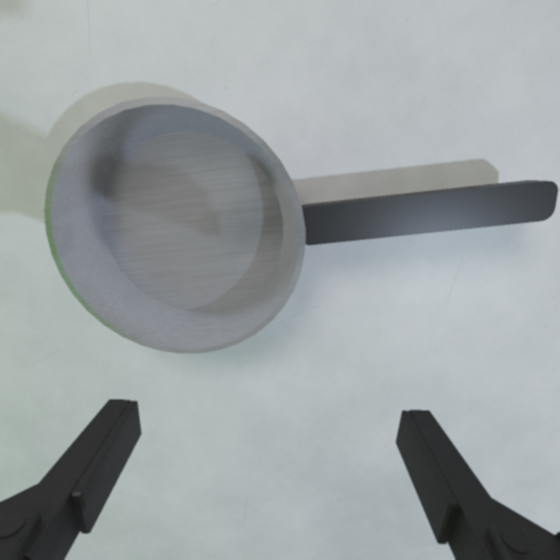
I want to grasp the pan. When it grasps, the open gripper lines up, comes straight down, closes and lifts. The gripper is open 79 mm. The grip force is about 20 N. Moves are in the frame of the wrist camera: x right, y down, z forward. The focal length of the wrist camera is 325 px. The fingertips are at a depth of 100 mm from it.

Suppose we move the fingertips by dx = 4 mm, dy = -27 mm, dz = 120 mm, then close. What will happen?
It swings in the fingers, since they grip too far from its center of mass.

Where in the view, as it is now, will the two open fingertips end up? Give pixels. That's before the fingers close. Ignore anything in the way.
(222, 301) and (338, 305)

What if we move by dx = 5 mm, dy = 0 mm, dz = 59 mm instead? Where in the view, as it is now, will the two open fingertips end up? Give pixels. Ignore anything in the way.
(202, 365) and (363, 371)

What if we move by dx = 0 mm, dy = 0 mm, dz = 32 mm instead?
(174, 383) and (369, 390)
